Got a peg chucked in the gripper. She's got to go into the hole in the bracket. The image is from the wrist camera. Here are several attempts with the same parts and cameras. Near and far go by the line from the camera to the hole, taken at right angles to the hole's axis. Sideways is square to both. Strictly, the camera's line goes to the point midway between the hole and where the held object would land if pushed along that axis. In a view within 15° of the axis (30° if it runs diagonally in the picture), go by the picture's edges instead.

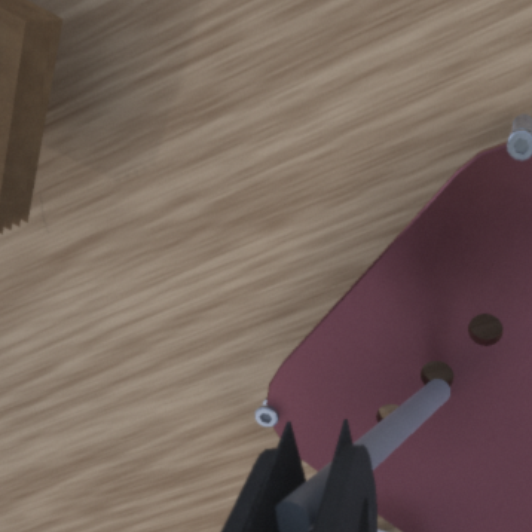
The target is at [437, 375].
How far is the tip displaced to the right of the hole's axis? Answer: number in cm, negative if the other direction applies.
0.12

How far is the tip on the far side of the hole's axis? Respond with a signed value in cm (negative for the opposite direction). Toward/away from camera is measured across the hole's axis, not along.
0.33

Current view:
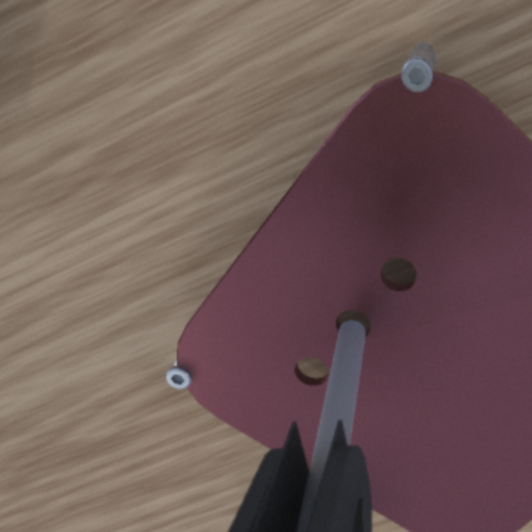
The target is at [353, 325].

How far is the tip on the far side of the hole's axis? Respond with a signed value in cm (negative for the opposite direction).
0.16

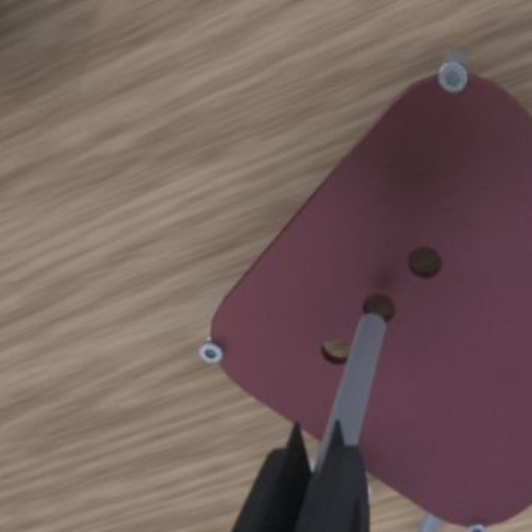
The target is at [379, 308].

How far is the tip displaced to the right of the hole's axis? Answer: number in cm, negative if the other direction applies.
-0.06

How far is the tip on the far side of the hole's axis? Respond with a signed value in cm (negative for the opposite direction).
-0.14

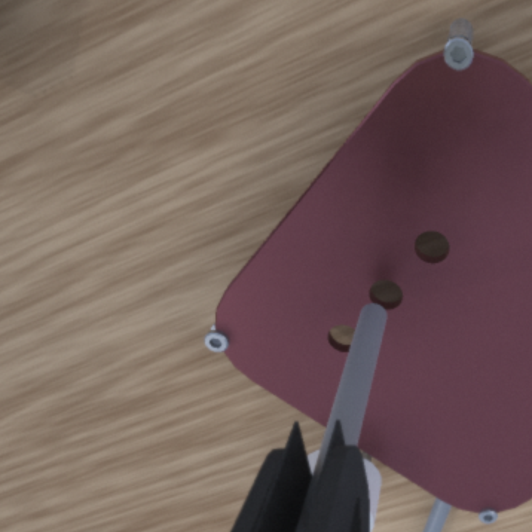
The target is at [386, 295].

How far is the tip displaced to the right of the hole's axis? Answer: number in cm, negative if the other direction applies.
-0.16

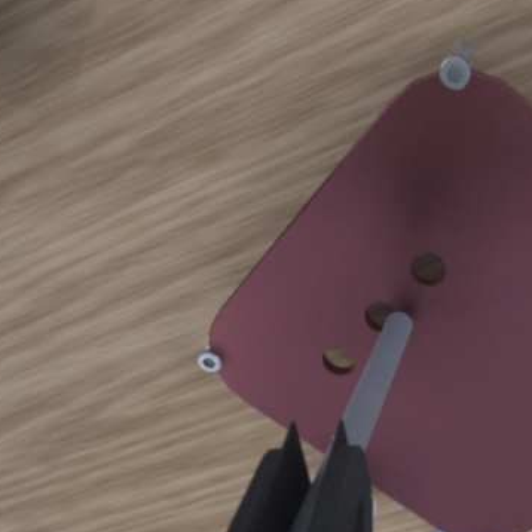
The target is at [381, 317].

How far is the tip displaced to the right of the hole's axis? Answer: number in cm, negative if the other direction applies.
0.42

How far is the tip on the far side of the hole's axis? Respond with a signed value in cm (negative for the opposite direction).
-0.16

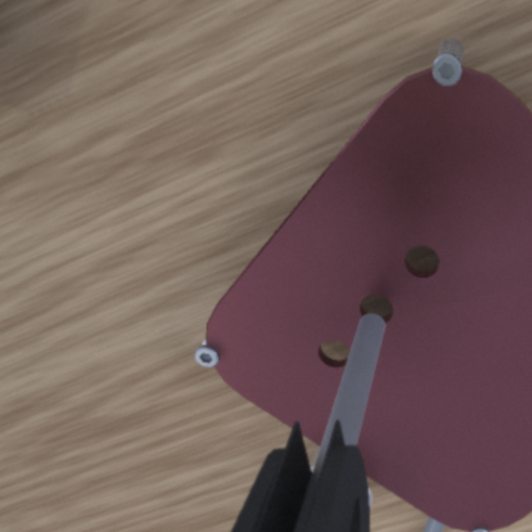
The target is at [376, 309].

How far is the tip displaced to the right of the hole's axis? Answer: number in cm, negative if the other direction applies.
0.00

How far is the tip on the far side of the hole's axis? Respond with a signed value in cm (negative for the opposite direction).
0.00

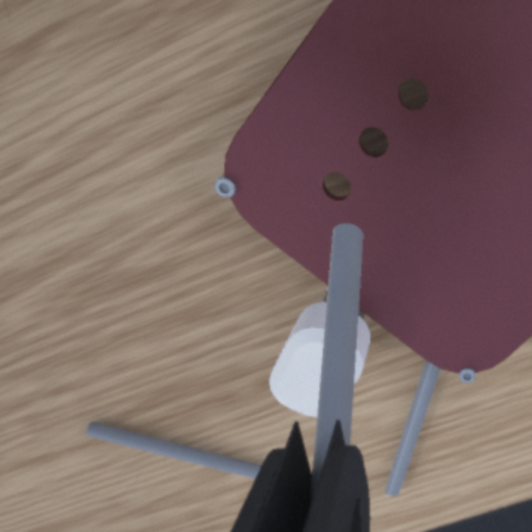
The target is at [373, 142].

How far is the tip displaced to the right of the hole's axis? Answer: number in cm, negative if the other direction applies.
0.32

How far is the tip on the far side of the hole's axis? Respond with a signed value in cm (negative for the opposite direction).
0.03

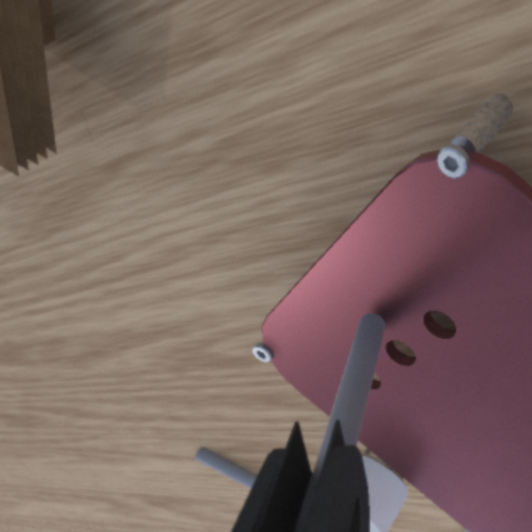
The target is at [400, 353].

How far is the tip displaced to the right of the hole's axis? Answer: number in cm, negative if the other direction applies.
-0.89

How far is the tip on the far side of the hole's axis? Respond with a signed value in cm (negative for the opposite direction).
-0.43
